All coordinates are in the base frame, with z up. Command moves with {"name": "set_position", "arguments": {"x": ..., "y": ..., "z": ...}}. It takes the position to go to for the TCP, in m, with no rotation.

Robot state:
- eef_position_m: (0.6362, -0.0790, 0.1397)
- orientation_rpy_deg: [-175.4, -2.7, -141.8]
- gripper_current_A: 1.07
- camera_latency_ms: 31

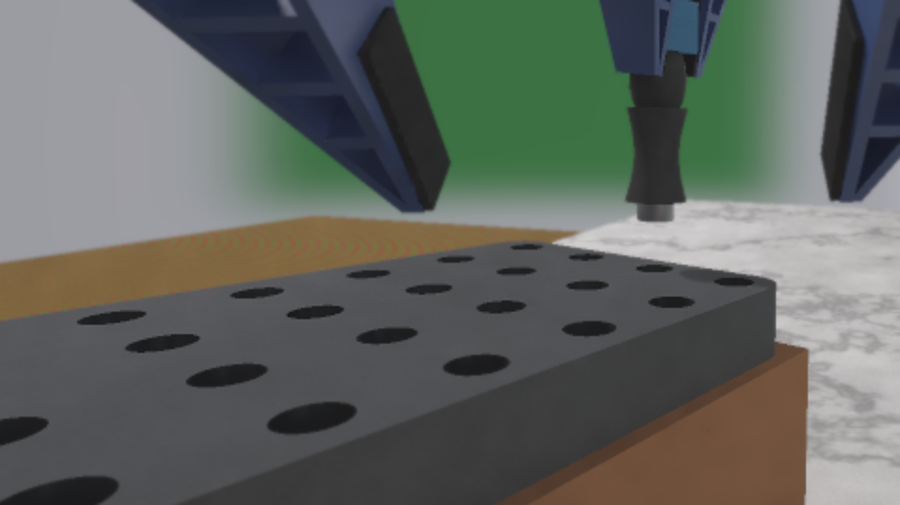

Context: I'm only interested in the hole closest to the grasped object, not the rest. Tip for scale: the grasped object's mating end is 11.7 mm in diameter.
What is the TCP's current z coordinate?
0.1397 m
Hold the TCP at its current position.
{"name": "set_position", "arguments": {"x": 0.6362, "y": -0.0790, "z": 0.1397}}
